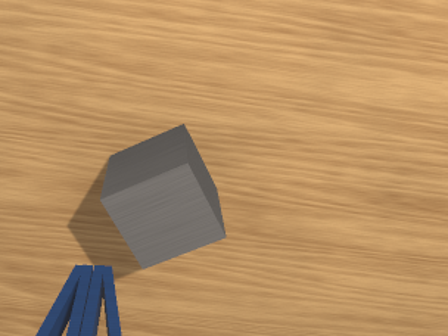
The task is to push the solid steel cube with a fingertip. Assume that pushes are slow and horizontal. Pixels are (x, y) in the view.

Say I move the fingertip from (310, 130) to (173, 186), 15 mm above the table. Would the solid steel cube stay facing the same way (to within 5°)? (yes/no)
yes
